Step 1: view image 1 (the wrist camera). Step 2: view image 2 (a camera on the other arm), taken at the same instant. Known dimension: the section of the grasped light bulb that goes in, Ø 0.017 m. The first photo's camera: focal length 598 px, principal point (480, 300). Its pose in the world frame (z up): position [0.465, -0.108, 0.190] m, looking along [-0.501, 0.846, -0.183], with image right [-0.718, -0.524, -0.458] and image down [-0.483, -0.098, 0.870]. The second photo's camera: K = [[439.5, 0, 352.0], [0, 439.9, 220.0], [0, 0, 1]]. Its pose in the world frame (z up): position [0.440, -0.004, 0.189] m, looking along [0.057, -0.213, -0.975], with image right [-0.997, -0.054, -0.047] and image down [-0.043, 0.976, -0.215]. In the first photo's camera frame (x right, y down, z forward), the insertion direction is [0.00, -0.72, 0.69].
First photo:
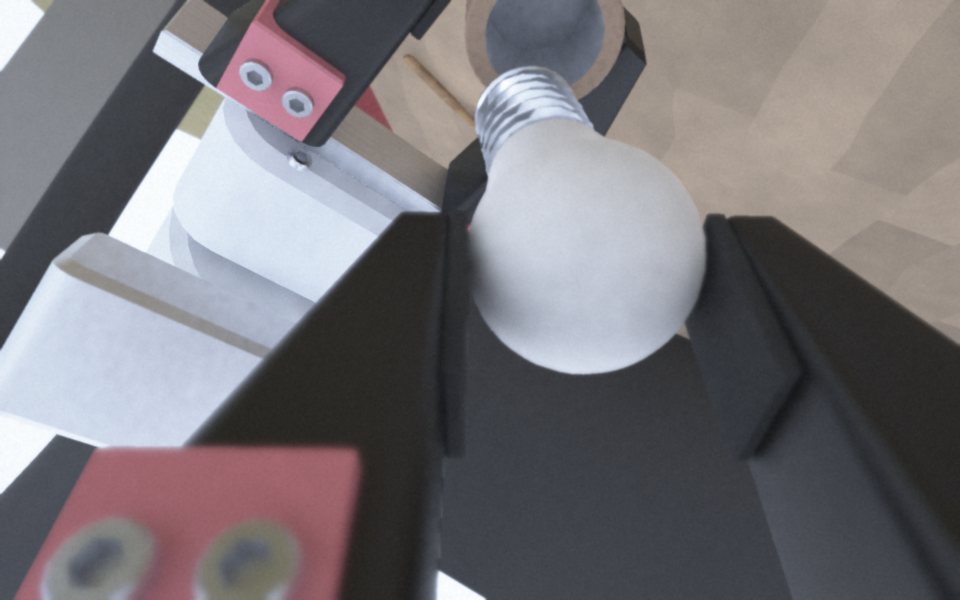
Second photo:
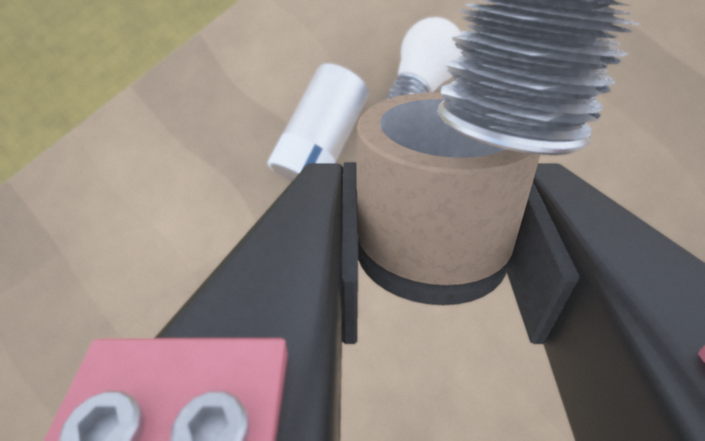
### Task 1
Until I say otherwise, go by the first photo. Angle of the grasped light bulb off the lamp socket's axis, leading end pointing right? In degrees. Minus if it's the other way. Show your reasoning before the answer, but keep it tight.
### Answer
Leading end at (524, 112)
30 mm back along its center line: (571, 230)
If it were straight, that would be at (535, 231)
The difference has a component of 35.9 px right
At about 7.86 px/mm, that's 35.9 / 7.86 = 4.6 mm
Its back end leans asin(4.6 / 30) = 9° that way, so its leading end points left
So: -9
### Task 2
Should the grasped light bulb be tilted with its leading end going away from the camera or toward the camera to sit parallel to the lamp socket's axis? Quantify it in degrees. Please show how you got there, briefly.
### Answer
If it were straight, the grasped light bulb would be seen about 29° from end-on
It's seen about 32° from end-on
Its back end leans 32 - 29 = 3° away from the camera, so its leading end points toward the camera
So: 3° away
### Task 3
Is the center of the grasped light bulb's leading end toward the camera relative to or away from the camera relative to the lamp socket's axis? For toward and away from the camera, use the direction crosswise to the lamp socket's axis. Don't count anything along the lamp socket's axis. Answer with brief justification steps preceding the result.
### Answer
The first photo: leading end at (524, 112), lamp socket at (544, 37)
The second photo: leading end at (508, 127), lamp socket at (448, 124)
Let g be the gap along the axis, d the offset away from the first photo's camera, and s the offset to the right in the first photo
s ≈ -4.7 mm
In the first photo it looks 10.3 mm out along the axis: 0.39 g + 0.92 d + 0.05 s = 10.3
In the second photo it looks 0.3 mm out along the axis: 0.91 g - 0.18 d + 0.36 s = 0.3
Solving: g = 4.1 mm, d = 9.7 mm
So: Away
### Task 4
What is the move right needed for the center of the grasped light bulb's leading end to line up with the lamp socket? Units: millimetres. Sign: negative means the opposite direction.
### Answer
4.7
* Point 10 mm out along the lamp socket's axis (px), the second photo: (458, 48)
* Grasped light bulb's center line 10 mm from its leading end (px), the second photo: (539, 31)
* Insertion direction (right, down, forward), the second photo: [0.00, 0.80, 0.60]
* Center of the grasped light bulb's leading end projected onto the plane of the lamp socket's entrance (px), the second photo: (501, 160)
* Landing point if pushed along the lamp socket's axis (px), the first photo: (522, 100)
